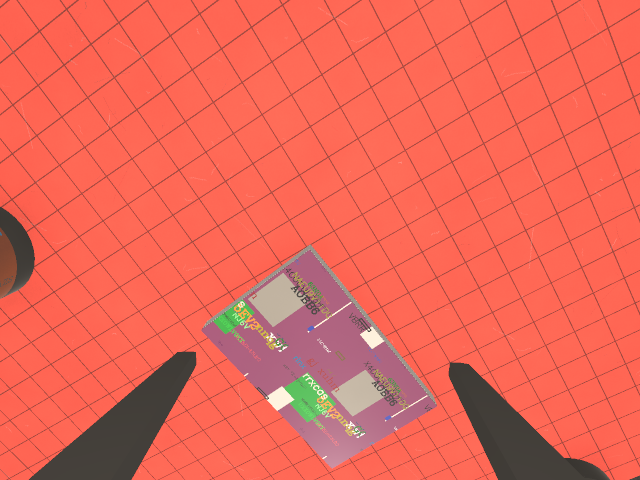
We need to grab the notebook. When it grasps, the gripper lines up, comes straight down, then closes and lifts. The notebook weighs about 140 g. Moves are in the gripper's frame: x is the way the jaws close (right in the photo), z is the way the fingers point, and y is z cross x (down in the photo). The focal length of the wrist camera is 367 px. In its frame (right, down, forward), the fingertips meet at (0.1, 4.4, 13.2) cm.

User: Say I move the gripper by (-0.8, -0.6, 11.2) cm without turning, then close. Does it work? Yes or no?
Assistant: No
